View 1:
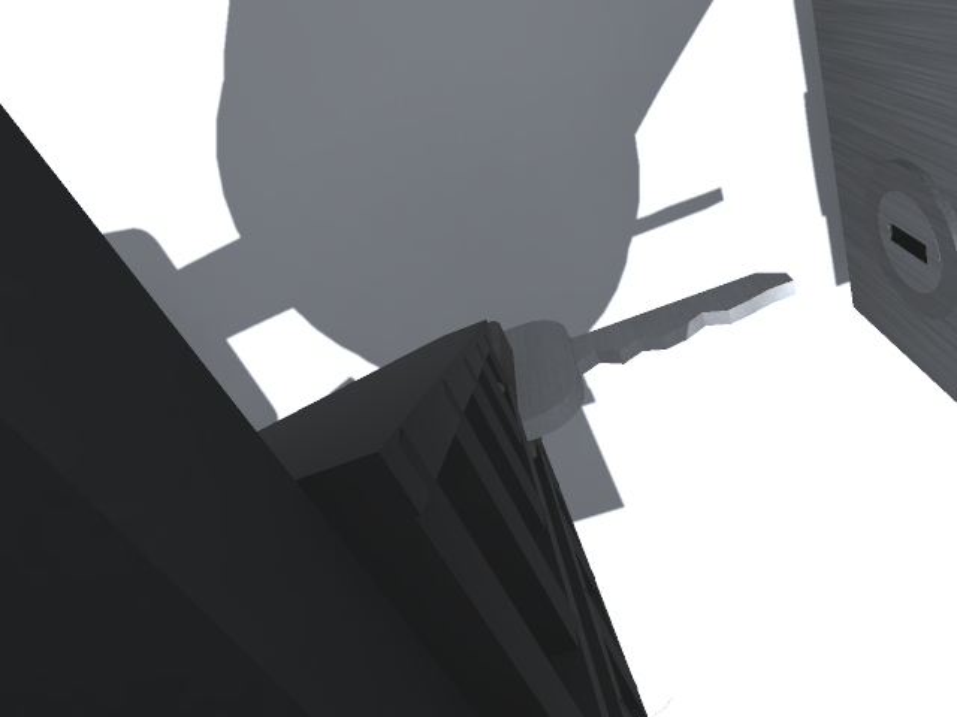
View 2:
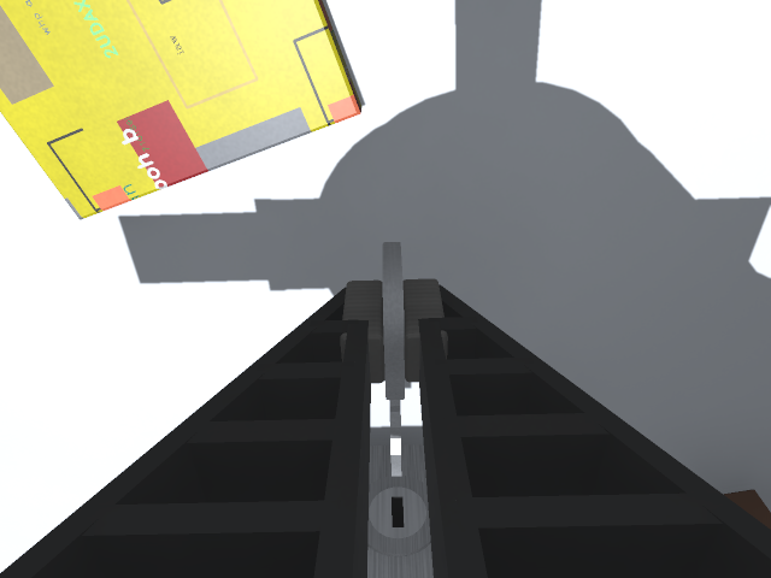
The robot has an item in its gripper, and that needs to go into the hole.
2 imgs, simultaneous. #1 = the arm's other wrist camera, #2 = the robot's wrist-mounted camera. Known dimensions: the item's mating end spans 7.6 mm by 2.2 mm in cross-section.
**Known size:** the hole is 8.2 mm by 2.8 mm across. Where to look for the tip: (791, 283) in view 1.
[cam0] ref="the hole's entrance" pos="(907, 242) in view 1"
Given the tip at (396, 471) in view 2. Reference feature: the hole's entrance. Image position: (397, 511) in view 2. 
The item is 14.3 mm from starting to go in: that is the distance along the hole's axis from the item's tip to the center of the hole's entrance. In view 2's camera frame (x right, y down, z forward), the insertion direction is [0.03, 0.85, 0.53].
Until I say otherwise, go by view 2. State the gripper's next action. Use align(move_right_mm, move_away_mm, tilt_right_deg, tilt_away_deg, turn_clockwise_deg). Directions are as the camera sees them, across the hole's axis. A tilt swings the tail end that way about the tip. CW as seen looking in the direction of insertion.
align(0.0, 0.0, 0, 0, 0)
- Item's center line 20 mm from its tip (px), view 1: (641, 336)
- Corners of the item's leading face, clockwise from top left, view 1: (786, 272), (793, 280), (796, 294), (789, 286)
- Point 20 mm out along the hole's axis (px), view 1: (746, 299)
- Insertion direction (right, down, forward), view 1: [0.92, -0.34, -0.21]
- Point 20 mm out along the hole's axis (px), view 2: (396, 454)
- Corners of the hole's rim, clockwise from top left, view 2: (391, 496), (402, 496), (404, 527), (392, 527)
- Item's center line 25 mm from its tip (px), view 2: (394, 387)
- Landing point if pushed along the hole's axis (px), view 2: (397, 511)
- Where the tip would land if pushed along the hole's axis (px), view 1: (907, 242)
